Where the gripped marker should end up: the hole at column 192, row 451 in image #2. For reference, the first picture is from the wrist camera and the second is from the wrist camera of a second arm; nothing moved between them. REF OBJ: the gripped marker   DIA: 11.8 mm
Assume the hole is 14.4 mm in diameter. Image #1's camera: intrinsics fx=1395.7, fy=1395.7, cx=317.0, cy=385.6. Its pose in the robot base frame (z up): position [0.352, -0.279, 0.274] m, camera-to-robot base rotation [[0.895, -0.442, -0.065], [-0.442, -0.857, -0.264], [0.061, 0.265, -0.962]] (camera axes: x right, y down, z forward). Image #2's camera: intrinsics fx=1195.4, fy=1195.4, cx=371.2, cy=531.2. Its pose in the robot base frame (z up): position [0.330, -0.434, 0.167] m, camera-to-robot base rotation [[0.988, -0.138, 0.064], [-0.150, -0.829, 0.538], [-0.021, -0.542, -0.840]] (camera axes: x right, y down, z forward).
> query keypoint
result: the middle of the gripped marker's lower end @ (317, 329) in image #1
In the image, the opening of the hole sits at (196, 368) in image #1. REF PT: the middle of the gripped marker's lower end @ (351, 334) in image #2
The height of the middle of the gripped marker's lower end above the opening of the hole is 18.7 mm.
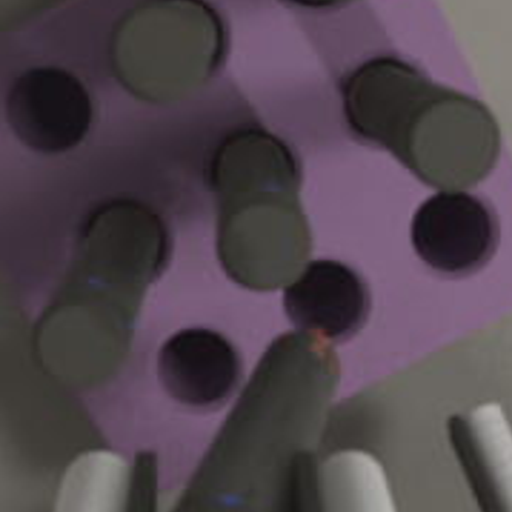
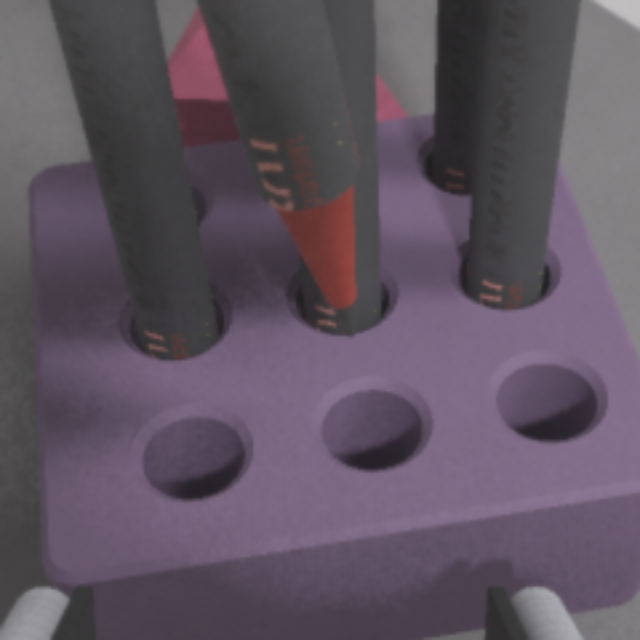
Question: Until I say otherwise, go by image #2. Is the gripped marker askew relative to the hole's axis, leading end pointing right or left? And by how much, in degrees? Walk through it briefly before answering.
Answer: Leading end at (351, 334)
30 mm back along its center line: (297, 137)
If it were straight, that would be at (341, 142)
The difference has a component of 41.3 px left
At about 9.31 px/mm, that's 41.3 / 9.31 = 4.4 mm
Its back end leans asin(4.4 / 30) = 8° that way, so its leading end points right
Final answer: 8° right
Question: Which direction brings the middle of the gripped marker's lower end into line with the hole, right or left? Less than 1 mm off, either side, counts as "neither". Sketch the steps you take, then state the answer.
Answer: Leading end at (351, 334), hole at (192, 451)
Gap along the axis ≈ 18.7 mm
Pushed straight in, it lands at (356, 424)
Its miss has a component of 166.0 px right
Scale that way ≈ 7.15 px/mm
Offset = 166.0 / 7.15 = 23.2 mm
Final answer: left
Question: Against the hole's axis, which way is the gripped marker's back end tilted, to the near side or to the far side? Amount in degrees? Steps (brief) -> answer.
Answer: Leading end at (351, 334)
30 mm back along its center line: (297, 137)
If it were straight, that would be at (341, 142)
The difference has a component of 13.3 px to the far side
At about 6.21 px/mm, that's 13.3 / 6.21 = 2.1 mm
Its back end leans asin(2.1 / 30) = 4° that way, so its leading end points to the near side
Final answer: 4° to the far side
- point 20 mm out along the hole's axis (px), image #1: (193, 399)
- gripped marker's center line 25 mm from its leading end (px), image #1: (300, 369)
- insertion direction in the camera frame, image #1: [-0.06, -0.26, 0.96]
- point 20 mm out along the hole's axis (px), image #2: (168, 355)
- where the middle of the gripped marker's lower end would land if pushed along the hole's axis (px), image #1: (311, 305)
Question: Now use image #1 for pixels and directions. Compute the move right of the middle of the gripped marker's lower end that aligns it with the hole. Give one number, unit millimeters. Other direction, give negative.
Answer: -20.4
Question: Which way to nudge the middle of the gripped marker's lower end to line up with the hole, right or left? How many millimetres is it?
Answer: 20.4 mm left
